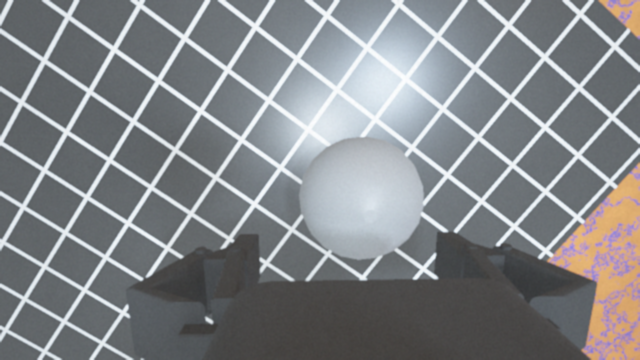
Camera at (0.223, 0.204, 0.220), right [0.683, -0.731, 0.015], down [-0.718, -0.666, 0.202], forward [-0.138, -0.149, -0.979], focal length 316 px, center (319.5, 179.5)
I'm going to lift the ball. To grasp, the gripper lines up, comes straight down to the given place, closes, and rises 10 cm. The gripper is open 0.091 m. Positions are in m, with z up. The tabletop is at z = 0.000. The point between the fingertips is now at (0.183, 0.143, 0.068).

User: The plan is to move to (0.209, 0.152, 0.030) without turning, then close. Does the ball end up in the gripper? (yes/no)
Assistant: yes
